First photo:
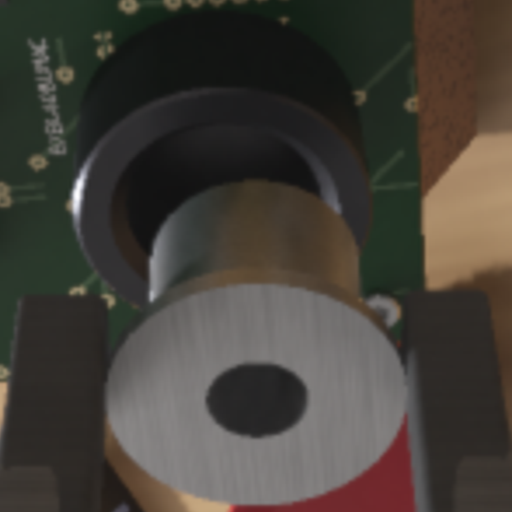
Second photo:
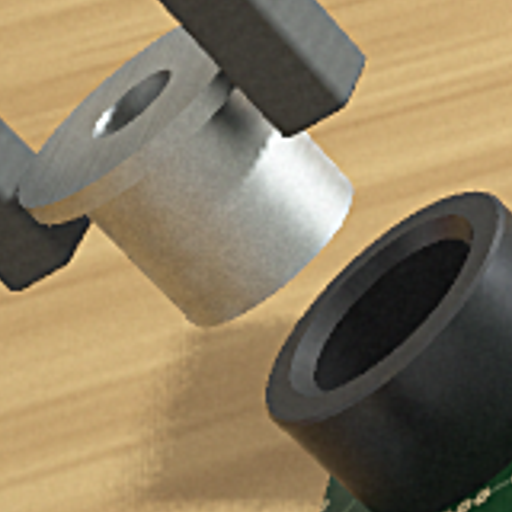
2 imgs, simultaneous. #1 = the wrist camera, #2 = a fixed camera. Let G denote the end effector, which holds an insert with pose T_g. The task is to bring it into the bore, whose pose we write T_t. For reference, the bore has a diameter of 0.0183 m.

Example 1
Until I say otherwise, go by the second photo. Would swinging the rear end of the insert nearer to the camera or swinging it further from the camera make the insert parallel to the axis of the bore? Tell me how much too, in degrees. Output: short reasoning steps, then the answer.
Leading end at (270, 251)
10 mm back along its center line: (193, 168)
If it were straight, that would be at (189, 172)
The difference has a component of 0.3 px nearer to the camera
At about 3.27 px/mm, that's 0.3 / 3.27 = 0.1 mm
Its rear end leans asin(0.1 / 10) = 1° that way, so its leading end points further from the camera
Answer: further, 1°
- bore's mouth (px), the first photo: (225, 216)
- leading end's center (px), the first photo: (255, 264)
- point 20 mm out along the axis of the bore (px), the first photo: (233, 356)
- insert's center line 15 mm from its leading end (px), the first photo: (257, 378)
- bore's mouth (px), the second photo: (381, 303)
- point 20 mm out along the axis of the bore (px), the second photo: (223, 147)
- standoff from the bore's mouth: 10.8 mm
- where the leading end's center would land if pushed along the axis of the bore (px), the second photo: (354, 333)
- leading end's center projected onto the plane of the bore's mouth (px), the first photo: (250, 192)

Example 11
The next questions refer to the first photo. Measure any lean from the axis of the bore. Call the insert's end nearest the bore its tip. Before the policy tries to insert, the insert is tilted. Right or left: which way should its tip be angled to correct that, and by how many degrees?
Left, 2 degrees

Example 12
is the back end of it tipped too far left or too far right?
left
